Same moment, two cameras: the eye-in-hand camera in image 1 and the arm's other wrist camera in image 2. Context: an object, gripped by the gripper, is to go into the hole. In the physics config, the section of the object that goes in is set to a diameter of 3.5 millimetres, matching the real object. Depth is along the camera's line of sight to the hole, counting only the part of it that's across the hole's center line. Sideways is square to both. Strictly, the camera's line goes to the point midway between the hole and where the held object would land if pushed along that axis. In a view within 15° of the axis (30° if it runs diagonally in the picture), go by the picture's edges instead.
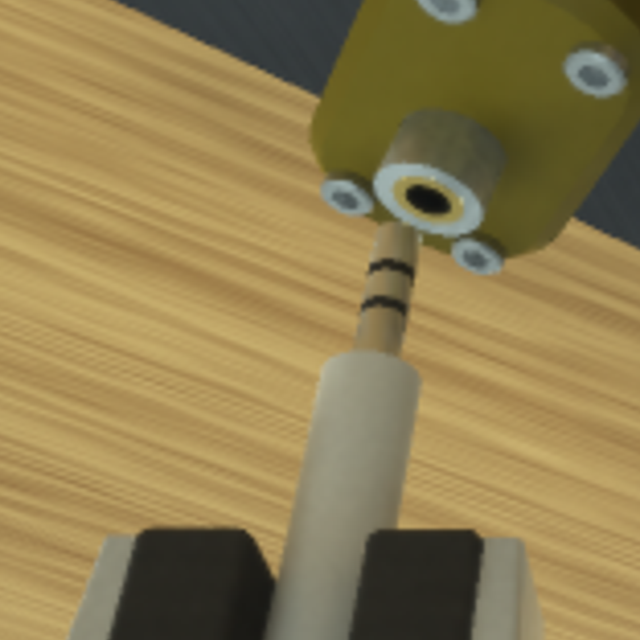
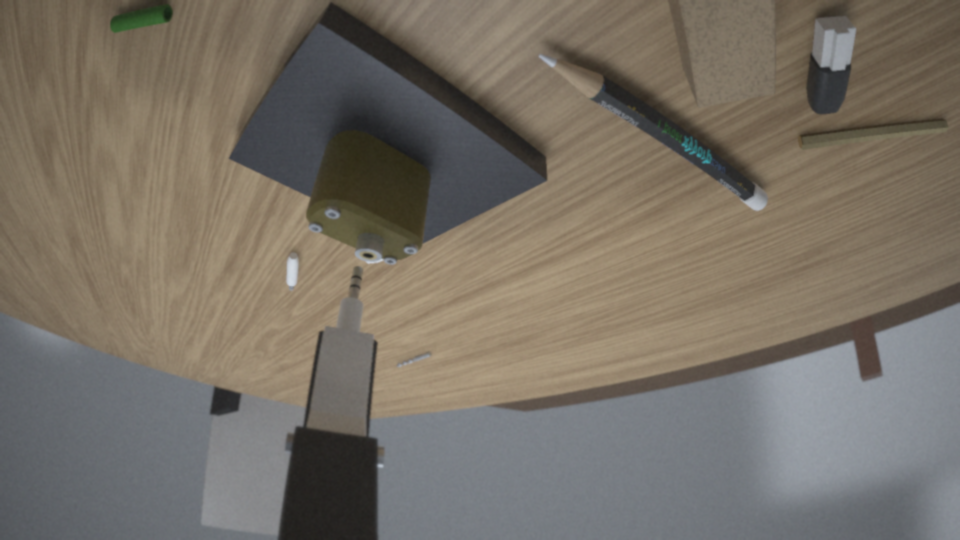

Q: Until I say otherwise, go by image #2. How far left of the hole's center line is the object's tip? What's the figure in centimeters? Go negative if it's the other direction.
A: 0.25

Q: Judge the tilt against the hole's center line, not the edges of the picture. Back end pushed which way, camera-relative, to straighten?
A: Away from the camera.

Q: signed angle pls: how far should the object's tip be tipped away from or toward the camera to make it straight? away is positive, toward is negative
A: -12°

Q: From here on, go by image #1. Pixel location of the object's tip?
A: (400, 230)

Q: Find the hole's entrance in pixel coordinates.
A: (428, 200)

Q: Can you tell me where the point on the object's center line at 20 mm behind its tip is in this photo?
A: (358, 447)

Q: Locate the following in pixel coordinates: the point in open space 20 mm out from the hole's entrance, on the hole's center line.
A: (334, 401)

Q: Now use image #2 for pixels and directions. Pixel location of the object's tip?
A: (358, 268)

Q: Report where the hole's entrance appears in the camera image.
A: (368, 255)

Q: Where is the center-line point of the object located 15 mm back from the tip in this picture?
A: (351, 306)

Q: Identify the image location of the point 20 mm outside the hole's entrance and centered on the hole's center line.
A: (358, 312)

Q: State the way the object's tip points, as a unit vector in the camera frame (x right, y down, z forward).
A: [-0.03, -0.79, 0.61]

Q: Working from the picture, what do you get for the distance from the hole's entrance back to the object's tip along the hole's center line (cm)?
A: 0.52

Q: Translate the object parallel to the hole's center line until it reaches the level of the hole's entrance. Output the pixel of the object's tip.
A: (361, 254)

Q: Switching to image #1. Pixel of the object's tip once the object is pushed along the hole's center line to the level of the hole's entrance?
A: (423, 181)
